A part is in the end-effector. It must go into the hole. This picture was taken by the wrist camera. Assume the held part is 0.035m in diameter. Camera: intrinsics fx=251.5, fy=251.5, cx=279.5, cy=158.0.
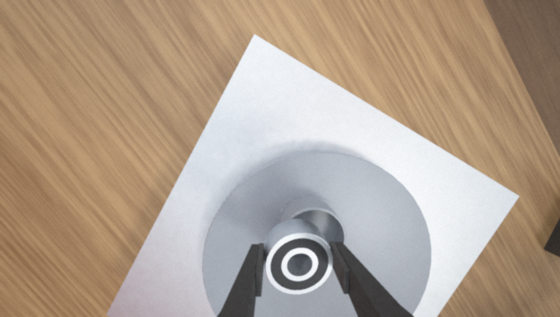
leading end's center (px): (294, 247)
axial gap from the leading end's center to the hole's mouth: 2.2 mm
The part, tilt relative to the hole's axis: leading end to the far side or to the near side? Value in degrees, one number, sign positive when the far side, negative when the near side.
-6
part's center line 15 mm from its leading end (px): (299, 264)
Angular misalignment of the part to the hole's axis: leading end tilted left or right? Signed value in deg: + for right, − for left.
-2
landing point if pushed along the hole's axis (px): (293, 245)
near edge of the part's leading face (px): (285, 220)
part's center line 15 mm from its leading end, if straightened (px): (297, 262)
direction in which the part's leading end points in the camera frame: [-0.12, -0.22, 0.97]
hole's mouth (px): (313, 239)
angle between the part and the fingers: 9°
